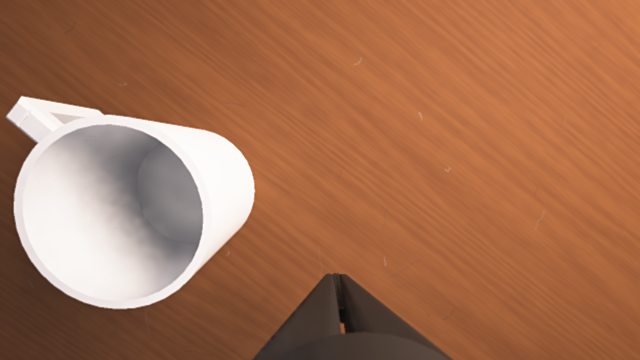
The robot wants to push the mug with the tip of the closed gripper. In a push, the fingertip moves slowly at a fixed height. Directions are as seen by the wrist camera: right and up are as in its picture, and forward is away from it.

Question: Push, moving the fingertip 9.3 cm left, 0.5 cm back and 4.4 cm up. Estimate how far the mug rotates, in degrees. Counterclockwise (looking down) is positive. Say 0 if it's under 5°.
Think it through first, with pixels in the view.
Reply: The push goes from (335, 279) to (157, 197).
In the view, it goes mostly left.
The center of mass is at (162, 190). Projected to the push's height, it's at (148, 193).
The push's line passes through the center of mass.
Pushing left, through the center of mass, slides it with almost no turn.
Answer: 0
